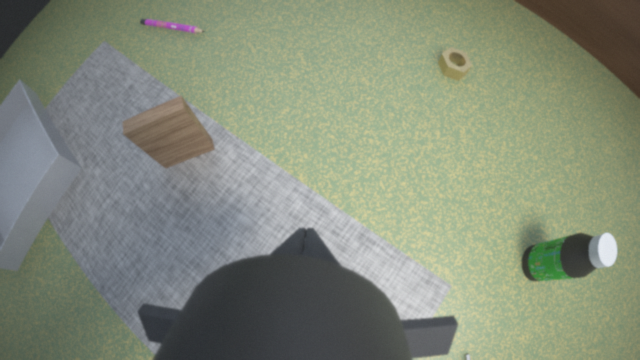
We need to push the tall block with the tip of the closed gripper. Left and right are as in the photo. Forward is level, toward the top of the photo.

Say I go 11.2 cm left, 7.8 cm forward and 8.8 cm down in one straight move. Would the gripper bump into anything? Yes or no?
No
